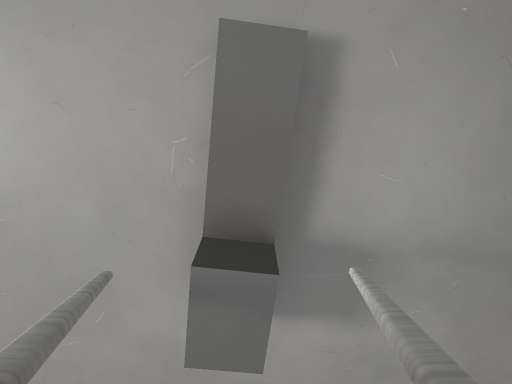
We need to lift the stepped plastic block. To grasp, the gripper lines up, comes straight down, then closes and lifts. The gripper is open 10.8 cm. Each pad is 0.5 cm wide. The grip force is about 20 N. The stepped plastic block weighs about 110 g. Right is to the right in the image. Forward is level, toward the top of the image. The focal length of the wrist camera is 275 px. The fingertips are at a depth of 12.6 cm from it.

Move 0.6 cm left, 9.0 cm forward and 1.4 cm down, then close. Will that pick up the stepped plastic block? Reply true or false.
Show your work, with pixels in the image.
Open fingertips: [81, 62] and [344, 60]
Their height above the table: 1.9 cm
Way in: clear.
Between the pads: nothing. They close 0.7 cm short of it.
Answer: false
